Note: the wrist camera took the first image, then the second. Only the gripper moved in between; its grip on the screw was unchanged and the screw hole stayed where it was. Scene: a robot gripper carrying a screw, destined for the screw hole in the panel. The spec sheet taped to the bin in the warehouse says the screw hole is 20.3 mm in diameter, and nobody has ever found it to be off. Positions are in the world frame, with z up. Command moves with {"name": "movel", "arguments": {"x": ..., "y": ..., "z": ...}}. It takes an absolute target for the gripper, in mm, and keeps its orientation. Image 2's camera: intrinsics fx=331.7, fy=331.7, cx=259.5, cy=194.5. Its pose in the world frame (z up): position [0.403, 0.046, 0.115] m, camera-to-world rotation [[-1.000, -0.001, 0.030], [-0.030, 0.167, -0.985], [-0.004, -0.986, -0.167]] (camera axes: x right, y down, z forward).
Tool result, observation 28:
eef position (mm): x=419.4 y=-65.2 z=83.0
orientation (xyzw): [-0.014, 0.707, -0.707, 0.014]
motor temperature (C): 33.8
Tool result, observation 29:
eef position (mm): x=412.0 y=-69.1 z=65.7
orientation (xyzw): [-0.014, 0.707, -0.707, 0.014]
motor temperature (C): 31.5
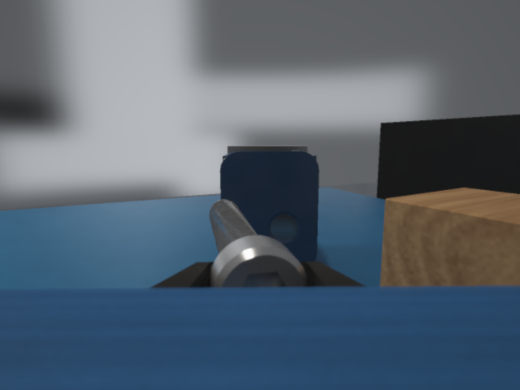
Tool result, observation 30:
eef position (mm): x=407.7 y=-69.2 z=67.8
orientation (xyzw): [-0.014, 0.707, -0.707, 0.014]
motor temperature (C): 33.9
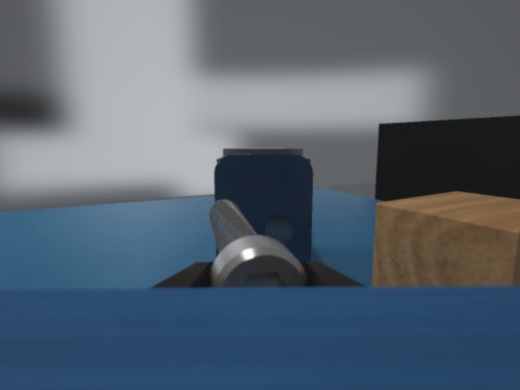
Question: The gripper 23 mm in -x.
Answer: {"name": "movel", "arguments": {"x": 384.7, "y": -69.2, "z": 67.8}}
